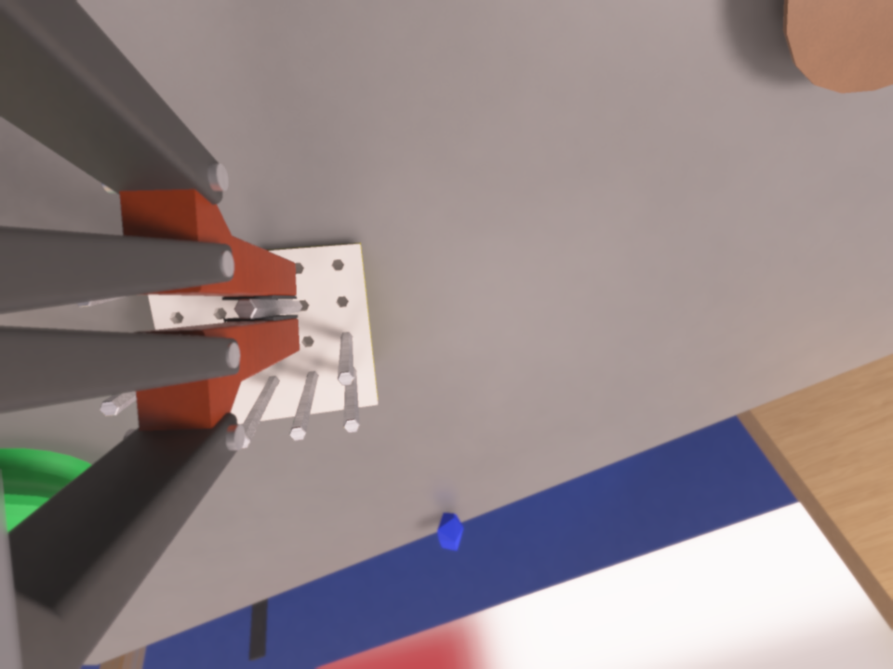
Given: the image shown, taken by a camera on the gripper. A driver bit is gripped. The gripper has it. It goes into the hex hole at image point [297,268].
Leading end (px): [295, 306]
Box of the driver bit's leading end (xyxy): [288, 300, 302, 312]
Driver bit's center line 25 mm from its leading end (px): [282, 307]
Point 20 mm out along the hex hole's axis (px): [291, 271]
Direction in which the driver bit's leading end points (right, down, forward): [-0.15, -0.07, 0.99]
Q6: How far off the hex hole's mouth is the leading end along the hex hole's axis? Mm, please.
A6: Unclear when looking along the axis: about 17 to 38 mm. A look from the side would settle it.
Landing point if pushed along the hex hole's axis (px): [301, 299]
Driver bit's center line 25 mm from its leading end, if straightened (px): [286, 317]
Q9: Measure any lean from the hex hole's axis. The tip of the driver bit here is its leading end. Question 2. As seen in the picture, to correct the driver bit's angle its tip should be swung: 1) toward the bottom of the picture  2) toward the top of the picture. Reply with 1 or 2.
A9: 2
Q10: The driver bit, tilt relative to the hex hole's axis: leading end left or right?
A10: Right
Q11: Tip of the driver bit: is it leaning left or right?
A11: Right.
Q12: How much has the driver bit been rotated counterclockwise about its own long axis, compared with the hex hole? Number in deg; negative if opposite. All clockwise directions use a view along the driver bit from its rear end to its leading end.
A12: -4
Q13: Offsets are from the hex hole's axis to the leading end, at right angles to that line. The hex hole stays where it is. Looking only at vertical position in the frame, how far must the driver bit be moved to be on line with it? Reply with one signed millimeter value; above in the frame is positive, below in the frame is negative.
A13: +13 mm
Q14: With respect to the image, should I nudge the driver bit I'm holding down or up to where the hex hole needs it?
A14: up
